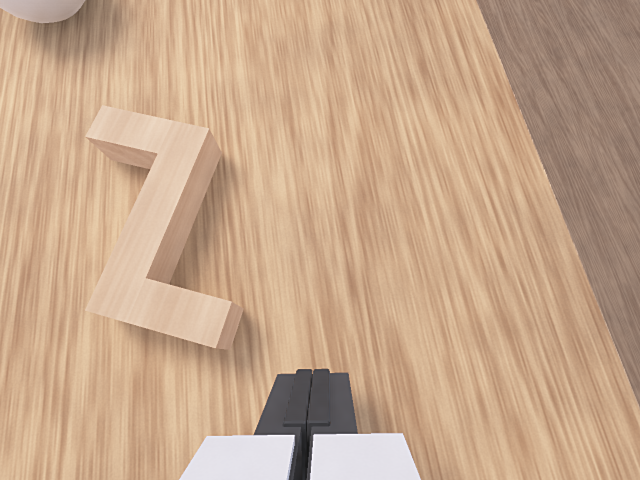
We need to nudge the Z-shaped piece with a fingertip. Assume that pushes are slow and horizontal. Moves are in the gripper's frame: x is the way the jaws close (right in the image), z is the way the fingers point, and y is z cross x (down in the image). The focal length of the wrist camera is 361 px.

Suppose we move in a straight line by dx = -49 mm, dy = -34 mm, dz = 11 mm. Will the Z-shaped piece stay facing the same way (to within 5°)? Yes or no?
No
